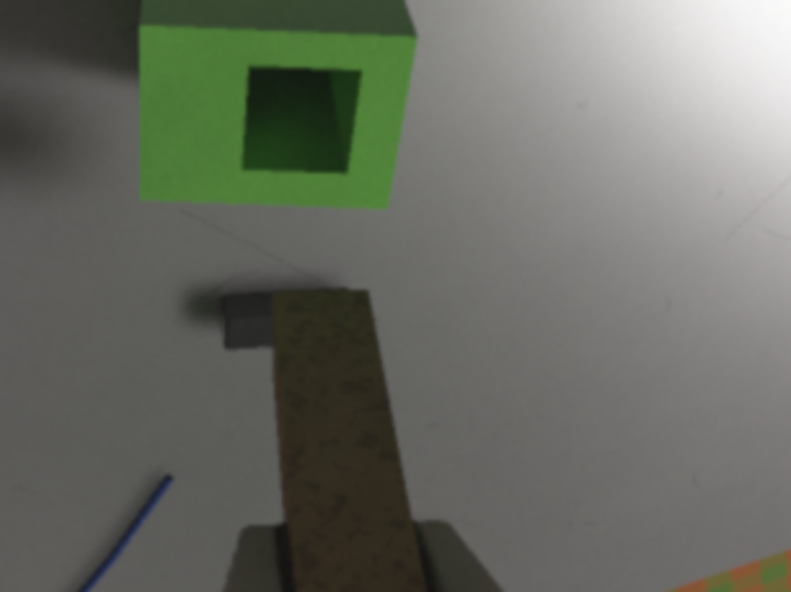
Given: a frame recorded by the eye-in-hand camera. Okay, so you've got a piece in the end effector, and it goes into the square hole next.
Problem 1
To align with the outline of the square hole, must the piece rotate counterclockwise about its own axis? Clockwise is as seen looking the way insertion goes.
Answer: no
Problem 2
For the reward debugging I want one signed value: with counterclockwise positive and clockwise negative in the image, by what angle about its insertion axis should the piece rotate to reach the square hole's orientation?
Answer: -4°
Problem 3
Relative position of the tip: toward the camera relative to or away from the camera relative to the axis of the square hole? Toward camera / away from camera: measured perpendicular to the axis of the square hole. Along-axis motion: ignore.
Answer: away
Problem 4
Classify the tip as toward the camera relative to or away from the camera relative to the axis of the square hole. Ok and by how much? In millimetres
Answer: away, 38 mm
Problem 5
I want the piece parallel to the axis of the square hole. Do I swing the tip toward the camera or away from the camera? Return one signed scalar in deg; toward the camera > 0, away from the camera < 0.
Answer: 0
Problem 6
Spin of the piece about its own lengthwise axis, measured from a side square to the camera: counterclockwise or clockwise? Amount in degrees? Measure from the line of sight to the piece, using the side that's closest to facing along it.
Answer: clockwise, 8 degrees
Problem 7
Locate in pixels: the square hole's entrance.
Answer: (299, 121)
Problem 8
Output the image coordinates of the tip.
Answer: (318, 327)
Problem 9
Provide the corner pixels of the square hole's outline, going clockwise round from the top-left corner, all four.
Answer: (248, 65), (362, 69), (347, 174), (241, 170)
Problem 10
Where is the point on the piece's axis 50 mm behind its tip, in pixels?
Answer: (344, 531)
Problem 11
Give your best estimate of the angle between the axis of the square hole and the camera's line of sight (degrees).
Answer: 27 degrees
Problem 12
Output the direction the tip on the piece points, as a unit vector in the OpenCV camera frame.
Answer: [-0.01, -0.70, 0.72]
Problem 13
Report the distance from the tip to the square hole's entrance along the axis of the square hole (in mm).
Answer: 2 mm
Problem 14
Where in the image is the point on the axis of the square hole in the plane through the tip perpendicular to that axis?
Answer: (300, 128)
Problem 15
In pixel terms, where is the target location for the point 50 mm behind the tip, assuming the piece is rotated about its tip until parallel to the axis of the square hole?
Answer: (343, 532)
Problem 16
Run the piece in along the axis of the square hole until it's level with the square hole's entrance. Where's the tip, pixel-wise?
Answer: (317, 319)
